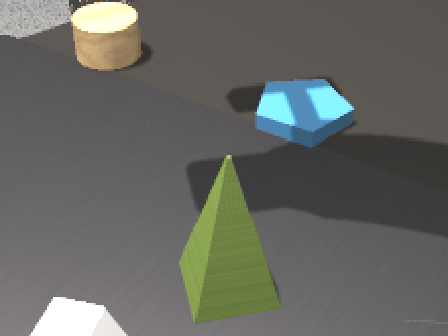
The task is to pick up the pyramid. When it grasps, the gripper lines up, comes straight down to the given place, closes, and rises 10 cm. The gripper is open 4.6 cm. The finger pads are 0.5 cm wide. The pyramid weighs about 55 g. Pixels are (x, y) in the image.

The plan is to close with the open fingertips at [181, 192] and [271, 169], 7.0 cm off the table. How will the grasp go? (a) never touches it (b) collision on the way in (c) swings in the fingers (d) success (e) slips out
d
